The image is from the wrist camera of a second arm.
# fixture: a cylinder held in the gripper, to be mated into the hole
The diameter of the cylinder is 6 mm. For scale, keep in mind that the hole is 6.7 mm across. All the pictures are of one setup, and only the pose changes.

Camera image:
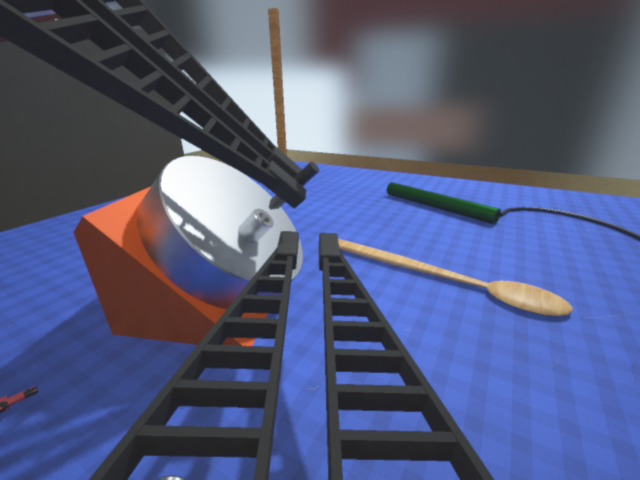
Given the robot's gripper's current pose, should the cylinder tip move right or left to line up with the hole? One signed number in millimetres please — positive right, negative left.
+1.2
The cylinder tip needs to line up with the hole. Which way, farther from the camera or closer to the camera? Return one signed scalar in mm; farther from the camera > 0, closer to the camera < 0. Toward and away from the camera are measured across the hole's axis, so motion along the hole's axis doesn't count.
+0.4
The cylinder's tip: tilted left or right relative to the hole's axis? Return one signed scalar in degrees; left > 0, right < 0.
+3
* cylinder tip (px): [270, 208]
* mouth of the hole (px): [264, 217]
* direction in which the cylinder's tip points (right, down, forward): [-0.70, 0.54, 0.46]

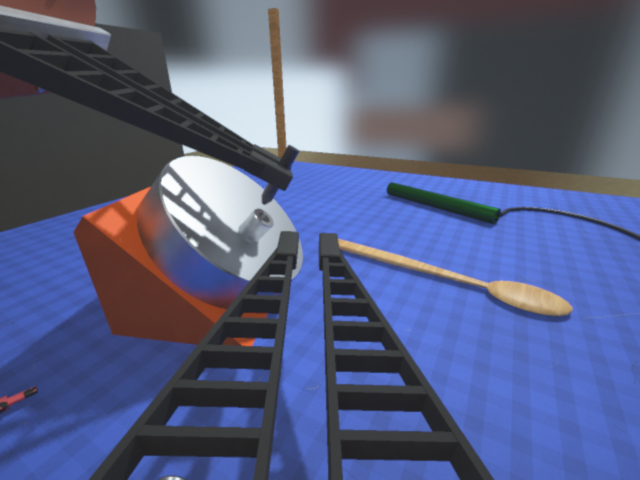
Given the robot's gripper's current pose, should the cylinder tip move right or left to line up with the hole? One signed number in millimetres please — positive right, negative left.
+5.0
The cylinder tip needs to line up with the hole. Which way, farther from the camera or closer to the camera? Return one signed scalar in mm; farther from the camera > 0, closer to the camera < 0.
-2.4
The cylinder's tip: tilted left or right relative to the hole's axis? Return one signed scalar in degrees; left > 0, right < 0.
-14
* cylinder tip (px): [263, 203]
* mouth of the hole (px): [264, 217]
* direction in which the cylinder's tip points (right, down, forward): [-0.51, 0.78, 0.35]

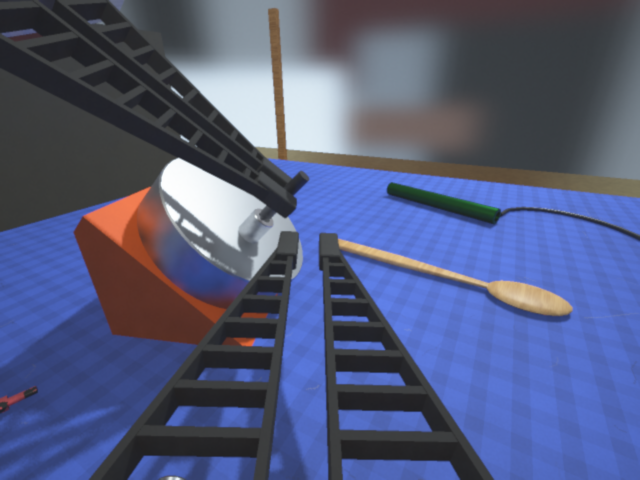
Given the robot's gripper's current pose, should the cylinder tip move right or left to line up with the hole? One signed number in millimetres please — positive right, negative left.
+0.5
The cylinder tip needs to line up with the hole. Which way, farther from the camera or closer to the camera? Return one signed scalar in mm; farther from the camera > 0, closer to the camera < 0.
+4.9
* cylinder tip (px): [261, 219]
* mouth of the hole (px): [264, 217]
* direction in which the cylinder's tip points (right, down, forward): [-0.68, 0.58, 0.44]

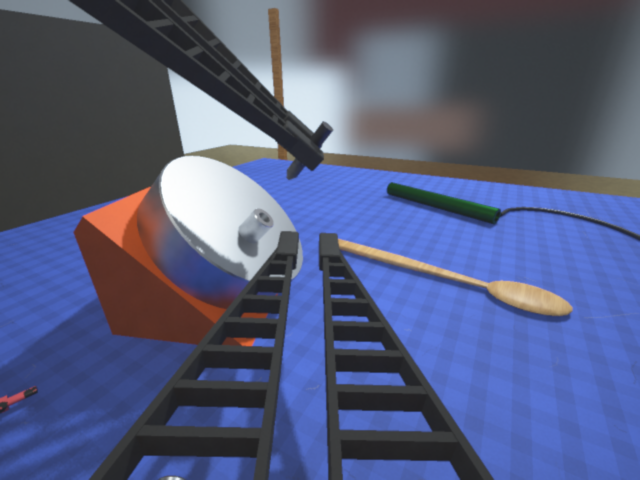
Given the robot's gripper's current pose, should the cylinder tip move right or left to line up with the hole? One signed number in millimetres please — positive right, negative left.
+4.8
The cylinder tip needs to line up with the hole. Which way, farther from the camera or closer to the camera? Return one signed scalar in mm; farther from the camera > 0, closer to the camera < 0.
-3.2
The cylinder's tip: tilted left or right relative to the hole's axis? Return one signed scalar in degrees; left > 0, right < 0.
-5
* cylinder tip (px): [288, 178]
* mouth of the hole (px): [264, 217]
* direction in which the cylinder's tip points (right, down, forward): [-0.59, 0.60, 0.54]

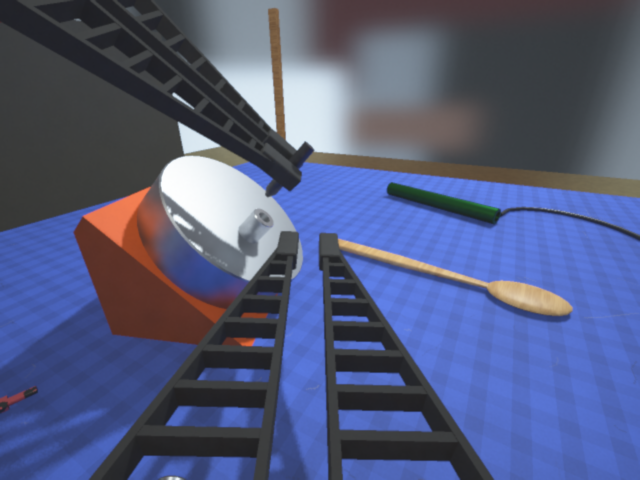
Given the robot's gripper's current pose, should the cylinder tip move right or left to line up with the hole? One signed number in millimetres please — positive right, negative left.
+6.4
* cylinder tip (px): [266, 196]
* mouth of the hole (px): [264, 217]
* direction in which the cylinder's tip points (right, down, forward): [-0.67, 0.67, 0.33]

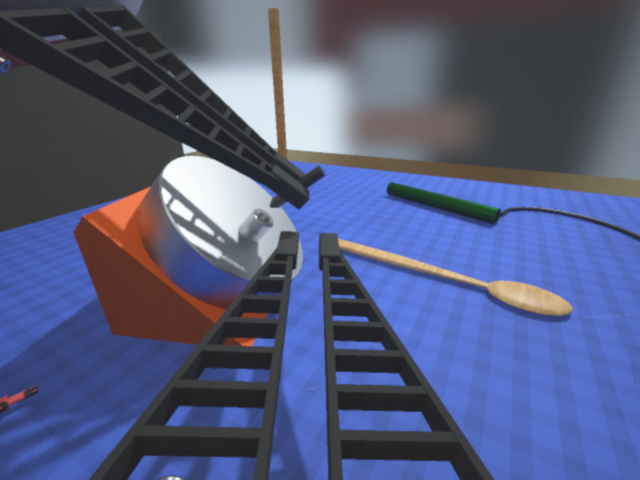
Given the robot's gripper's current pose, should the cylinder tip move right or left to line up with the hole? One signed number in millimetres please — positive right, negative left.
+1.6
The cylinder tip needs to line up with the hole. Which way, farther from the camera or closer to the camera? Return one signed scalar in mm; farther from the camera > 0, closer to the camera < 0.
-1.7
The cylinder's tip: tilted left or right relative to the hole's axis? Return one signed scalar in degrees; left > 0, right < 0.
+10
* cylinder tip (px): [270, 206]
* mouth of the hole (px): [264, 217]
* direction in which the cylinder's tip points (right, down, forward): [-0.81, 0.49, 0.33]

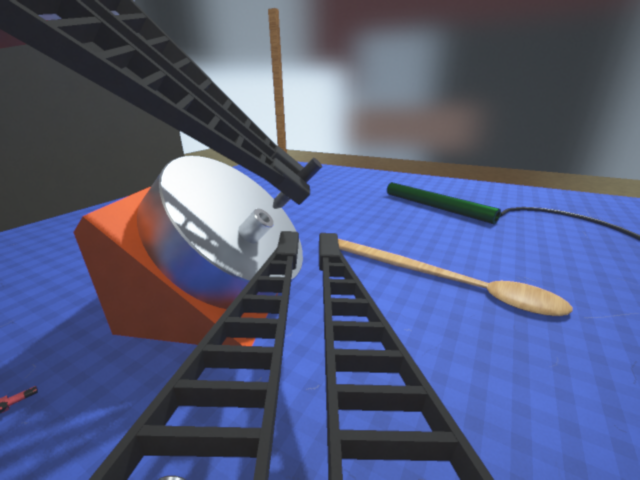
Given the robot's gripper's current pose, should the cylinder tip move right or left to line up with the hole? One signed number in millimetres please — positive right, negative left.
0.0
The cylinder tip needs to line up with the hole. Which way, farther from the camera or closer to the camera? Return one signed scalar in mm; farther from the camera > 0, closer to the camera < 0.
0.0
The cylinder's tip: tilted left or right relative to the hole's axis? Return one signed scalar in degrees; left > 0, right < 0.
0
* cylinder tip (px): [274, 207]
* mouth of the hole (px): [264, 217]
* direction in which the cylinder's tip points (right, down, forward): [-0.68, 0.60, 0.42]

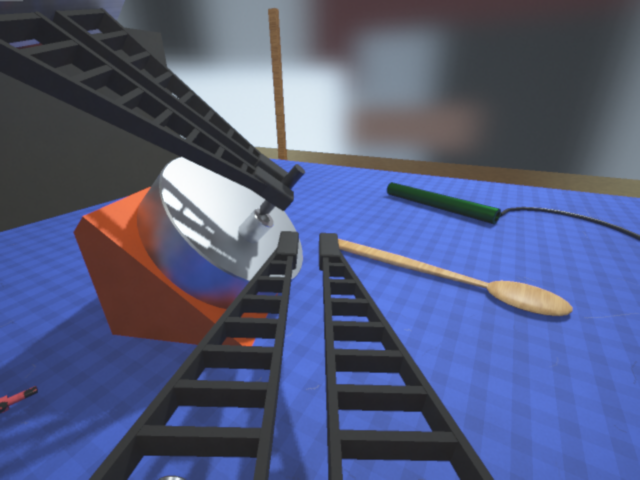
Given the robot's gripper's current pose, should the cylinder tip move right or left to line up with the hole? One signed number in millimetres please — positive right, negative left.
+2.4
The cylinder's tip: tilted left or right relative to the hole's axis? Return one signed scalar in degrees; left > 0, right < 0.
-2
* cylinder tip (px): [261, 214]
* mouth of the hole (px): [264, 217]
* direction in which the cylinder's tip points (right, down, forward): [-0.65, 0.62, 0.45]
